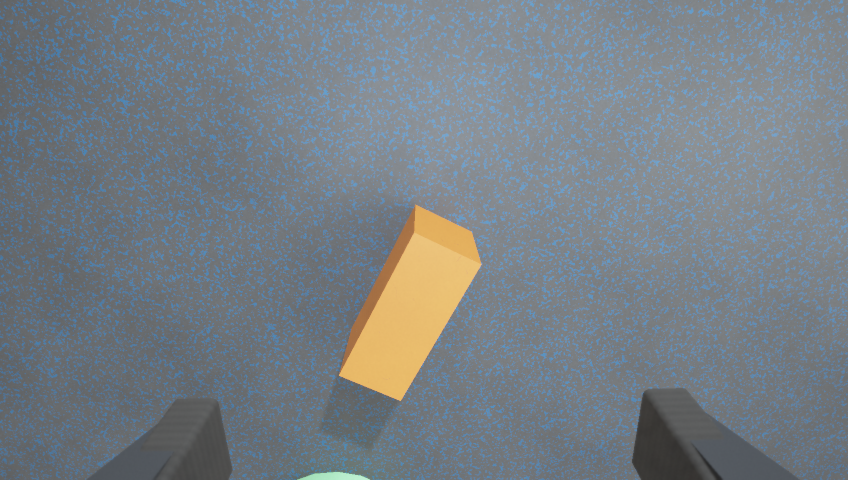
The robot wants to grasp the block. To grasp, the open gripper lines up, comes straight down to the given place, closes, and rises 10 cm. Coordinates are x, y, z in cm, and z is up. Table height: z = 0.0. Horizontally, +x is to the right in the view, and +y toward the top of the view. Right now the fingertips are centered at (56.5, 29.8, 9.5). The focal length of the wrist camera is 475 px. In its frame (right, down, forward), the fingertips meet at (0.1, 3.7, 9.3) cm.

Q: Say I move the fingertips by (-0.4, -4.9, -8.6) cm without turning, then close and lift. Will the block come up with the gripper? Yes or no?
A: No

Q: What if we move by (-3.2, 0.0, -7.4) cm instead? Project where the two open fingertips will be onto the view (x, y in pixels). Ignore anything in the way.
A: (216, 278) and (450, 273)
